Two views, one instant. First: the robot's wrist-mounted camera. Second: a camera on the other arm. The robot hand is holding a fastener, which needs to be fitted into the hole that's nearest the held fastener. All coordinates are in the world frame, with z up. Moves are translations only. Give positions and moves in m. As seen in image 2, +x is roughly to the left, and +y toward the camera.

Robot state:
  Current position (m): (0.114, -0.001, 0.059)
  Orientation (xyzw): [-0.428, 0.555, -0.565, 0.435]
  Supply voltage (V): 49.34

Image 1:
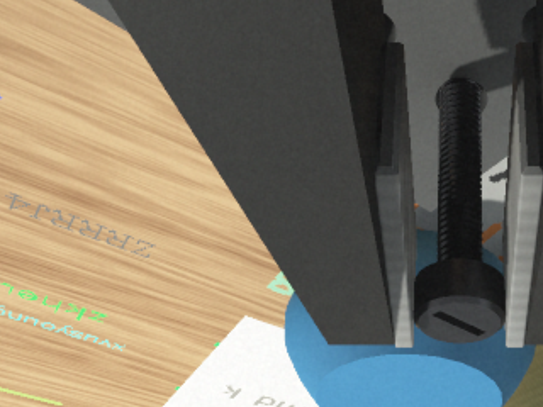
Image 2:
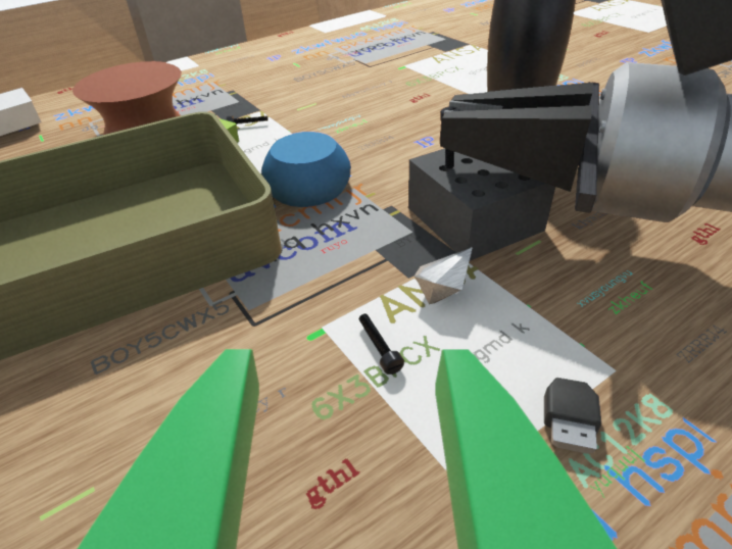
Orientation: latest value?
[-0.428, 0.555, -0.565, 0.435]

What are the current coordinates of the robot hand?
(0.114, -0.001, 0.059)

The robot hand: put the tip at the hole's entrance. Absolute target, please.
(0.116, -0.001, 0.058)
